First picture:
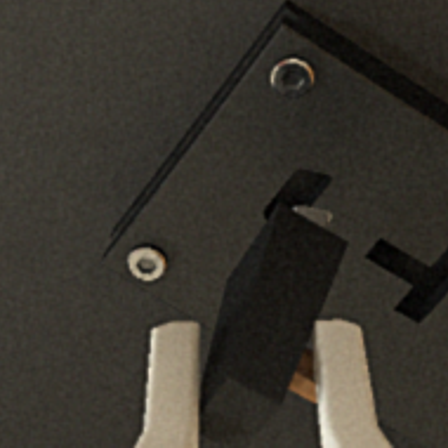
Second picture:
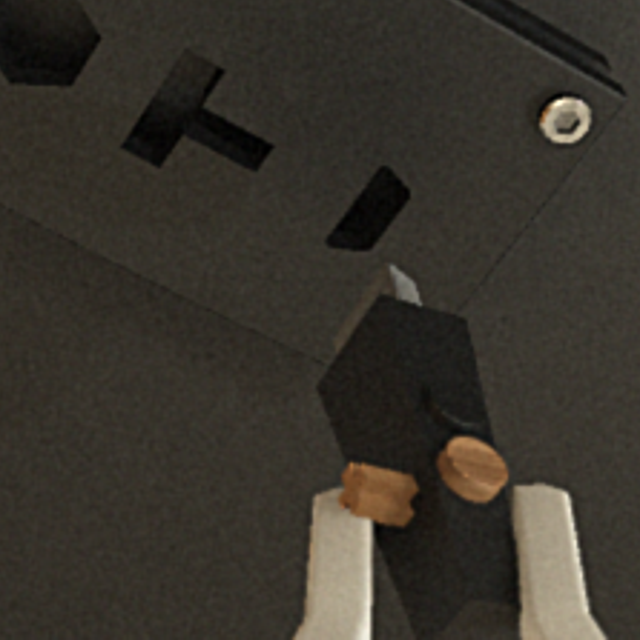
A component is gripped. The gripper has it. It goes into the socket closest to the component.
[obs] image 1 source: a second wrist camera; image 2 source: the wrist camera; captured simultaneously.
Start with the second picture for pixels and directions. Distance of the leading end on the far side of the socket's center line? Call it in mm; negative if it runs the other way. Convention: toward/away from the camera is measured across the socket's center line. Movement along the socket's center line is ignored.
2.3
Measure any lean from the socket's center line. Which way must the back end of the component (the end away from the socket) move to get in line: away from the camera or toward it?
Toward it
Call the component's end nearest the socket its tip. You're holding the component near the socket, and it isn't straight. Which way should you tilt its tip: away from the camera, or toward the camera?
away
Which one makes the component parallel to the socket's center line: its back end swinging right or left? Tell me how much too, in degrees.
5 degrees left
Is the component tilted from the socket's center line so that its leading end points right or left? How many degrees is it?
5 degrees left
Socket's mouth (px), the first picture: (294,200)
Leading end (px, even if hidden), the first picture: (295,236)
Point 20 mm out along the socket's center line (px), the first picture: (288,270)
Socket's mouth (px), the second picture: (371,214)
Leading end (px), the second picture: (376,306)
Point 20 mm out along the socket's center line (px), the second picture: (386,314)
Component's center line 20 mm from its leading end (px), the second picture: (415,435)
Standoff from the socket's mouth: 15.1 mm
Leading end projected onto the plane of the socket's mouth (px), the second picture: (366,231)
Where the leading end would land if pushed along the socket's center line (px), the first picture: (298,186)
